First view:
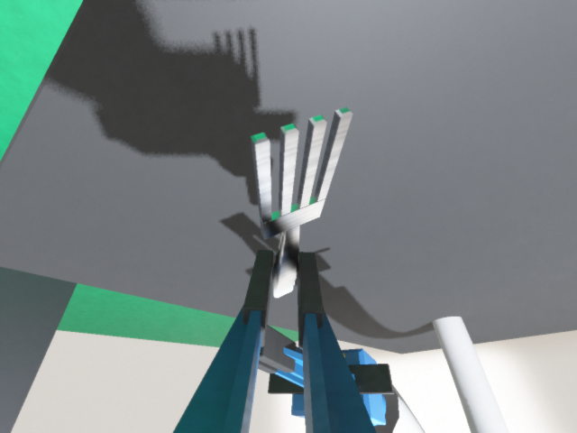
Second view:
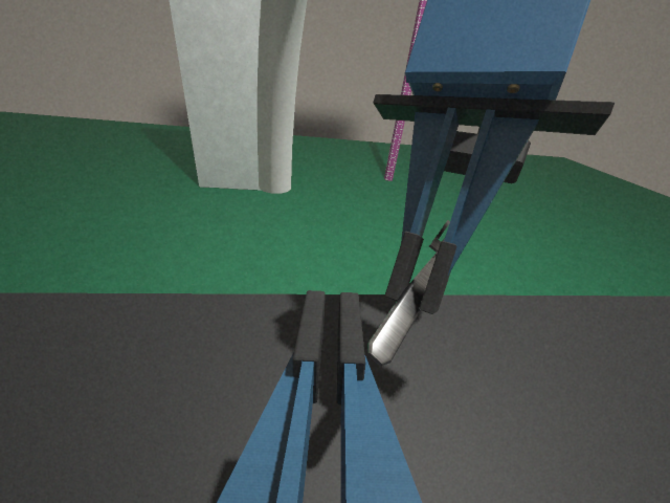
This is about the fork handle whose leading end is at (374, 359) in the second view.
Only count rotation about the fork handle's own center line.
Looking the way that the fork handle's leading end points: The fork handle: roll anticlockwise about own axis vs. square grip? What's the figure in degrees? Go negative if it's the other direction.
29
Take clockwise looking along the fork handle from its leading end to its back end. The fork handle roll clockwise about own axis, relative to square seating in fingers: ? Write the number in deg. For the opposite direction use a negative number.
29
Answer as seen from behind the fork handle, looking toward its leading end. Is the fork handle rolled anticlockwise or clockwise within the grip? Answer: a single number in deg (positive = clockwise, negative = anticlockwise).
-29
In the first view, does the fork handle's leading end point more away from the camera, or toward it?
away
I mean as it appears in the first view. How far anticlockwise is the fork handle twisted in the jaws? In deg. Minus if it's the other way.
29
